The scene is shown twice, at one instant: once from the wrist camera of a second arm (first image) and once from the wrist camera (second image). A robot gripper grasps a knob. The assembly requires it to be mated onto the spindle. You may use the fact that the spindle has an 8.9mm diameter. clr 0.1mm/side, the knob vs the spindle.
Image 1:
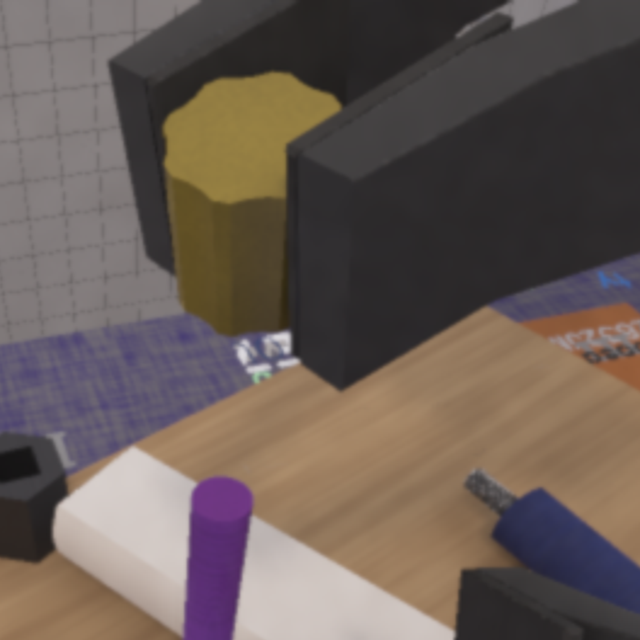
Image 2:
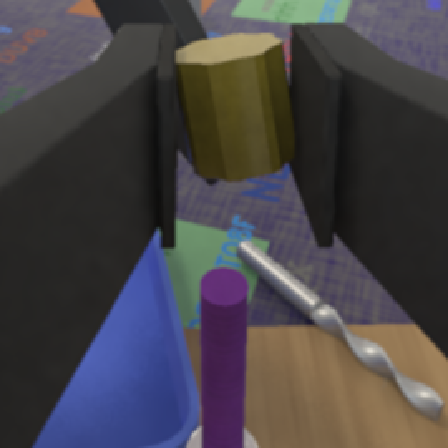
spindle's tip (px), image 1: (222,498)
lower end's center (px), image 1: (250,279)
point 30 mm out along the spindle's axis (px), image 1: (241,307)
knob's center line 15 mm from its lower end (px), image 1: (252,162)
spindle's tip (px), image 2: (224,285)
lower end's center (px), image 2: (243,158)
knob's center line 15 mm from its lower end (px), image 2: (228,65)
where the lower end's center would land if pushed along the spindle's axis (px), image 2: (240,301)
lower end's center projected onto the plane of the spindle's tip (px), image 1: (229,477)

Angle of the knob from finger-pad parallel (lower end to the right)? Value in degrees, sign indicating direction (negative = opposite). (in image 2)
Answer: 9

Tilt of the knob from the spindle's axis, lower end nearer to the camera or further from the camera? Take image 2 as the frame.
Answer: nearer

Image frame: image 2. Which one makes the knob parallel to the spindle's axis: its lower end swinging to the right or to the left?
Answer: left

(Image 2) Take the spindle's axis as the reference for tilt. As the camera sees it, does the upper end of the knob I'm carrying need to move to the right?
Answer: Yes

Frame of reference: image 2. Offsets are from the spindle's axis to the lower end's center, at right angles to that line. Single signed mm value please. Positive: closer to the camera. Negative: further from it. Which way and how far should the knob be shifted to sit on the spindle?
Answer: -3.3

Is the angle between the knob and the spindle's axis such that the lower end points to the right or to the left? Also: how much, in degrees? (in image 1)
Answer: right, 4°

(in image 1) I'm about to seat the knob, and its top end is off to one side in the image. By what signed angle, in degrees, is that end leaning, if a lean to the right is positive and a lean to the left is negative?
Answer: -4°
